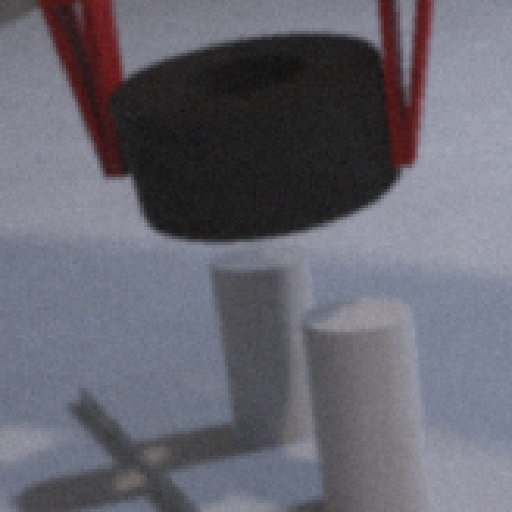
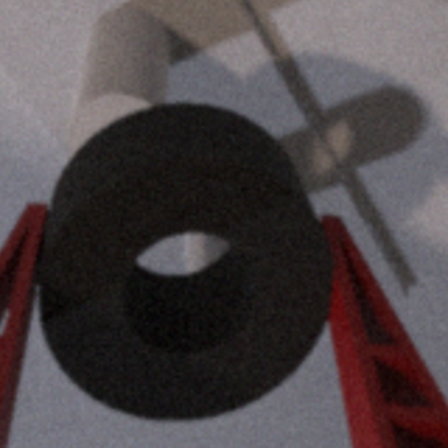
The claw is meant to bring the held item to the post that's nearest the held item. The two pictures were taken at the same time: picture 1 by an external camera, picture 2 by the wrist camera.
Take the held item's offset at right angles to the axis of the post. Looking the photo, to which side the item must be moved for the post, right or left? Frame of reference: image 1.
Right
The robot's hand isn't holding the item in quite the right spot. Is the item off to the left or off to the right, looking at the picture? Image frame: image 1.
It's off to the left.
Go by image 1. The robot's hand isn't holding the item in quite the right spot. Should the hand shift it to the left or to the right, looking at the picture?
It should shift it to the right.
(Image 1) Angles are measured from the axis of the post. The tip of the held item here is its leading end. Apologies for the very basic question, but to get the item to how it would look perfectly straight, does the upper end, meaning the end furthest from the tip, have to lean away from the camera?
Yes
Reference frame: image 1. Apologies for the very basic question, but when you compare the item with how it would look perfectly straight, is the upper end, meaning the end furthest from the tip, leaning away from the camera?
No
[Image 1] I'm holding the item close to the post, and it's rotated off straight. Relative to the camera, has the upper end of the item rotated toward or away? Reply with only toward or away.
toward
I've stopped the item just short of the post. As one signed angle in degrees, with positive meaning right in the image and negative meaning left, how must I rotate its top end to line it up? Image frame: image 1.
6°
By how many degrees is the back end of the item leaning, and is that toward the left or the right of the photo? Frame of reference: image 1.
6°, toward the left.
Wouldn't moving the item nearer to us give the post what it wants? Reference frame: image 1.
Yes
